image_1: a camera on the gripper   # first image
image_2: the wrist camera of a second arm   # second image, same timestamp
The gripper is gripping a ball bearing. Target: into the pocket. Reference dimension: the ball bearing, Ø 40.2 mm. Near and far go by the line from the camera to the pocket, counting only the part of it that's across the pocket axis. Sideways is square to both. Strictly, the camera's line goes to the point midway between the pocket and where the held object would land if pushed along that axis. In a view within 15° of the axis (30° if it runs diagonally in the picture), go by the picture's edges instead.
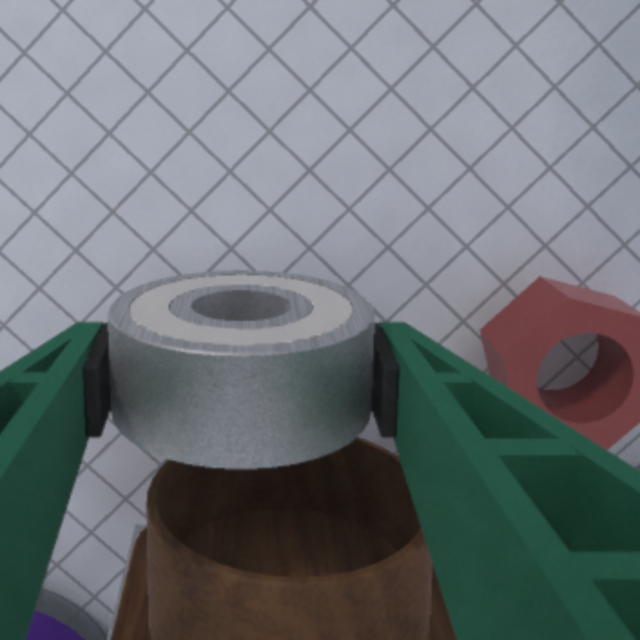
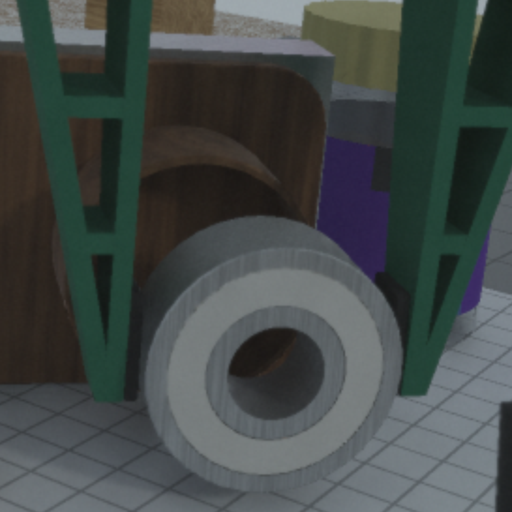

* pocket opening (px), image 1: (289, 489)
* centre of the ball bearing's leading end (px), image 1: (241, 402)
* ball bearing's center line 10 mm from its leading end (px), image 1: (241, 341)
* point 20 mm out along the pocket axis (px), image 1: (290, 366)
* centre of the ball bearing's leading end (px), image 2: (251, 334)
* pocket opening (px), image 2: (194, 280)
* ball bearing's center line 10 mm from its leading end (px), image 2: (266, 358)
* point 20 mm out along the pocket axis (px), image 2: (219, 325)
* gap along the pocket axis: 12 mm
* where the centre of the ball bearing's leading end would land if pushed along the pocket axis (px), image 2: (234, 307)
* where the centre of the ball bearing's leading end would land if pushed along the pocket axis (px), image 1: (241, 473)

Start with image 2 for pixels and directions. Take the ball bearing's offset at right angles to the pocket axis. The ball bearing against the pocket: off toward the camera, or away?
away

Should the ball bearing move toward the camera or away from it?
toward
